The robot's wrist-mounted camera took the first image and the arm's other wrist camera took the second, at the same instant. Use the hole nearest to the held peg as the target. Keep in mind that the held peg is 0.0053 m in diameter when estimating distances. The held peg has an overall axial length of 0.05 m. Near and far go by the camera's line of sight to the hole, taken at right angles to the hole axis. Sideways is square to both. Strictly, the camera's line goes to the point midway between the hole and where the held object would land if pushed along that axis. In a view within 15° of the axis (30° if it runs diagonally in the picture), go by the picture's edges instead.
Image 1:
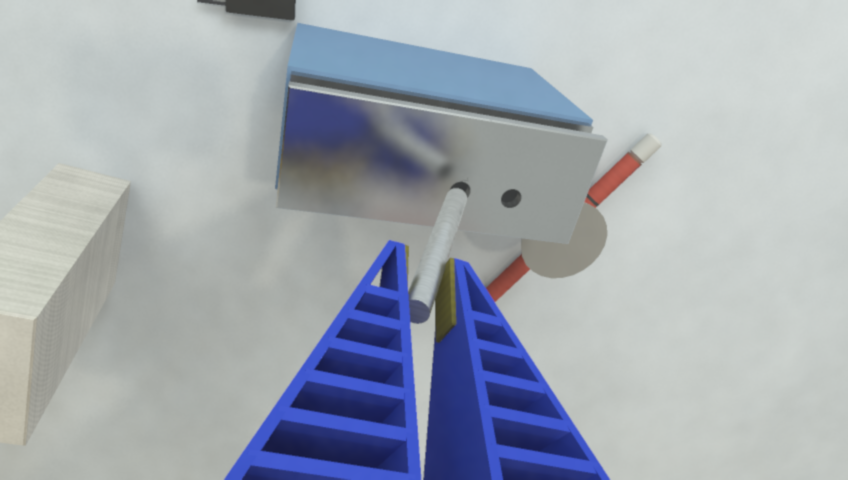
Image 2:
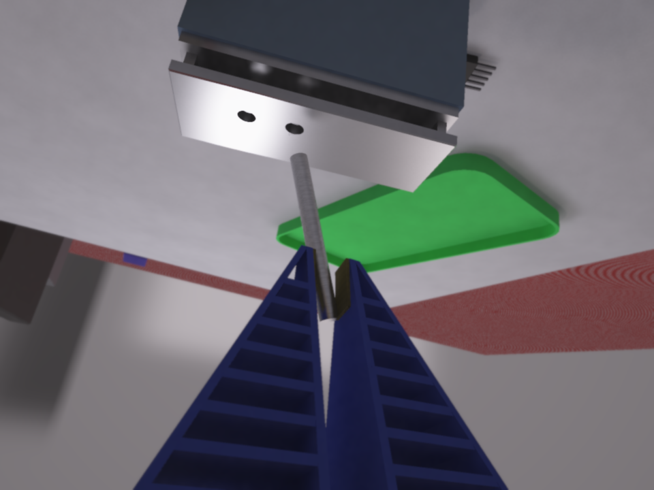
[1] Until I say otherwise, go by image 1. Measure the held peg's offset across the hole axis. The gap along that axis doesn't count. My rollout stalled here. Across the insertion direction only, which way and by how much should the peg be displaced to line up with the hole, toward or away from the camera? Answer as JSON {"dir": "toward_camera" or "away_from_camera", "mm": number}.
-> {"dir": "away_from_camera", "mm": 3.2}
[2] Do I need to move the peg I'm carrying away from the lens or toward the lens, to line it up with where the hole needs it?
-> I need to move it away from the lens.
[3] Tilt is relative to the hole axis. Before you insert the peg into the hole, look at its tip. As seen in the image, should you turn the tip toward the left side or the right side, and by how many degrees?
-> The left side, 17 degrees
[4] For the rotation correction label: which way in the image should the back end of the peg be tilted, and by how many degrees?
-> Right, 17°
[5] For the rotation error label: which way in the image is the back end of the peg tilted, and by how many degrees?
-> Left, 17°
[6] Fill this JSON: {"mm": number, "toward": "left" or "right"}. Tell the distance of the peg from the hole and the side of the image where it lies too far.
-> {"mm": 1.5, "toward": "left"}
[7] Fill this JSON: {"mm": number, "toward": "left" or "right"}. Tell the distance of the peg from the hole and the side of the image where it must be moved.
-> {"mm": 1.5, "toward": "right"}
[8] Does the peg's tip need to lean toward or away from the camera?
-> It needs to lean toward the camera.
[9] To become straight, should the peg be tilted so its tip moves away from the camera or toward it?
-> It should be tilted so its tip moves toward the camera.
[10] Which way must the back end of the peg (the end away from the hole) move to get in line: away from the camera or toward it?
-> Away from the camera
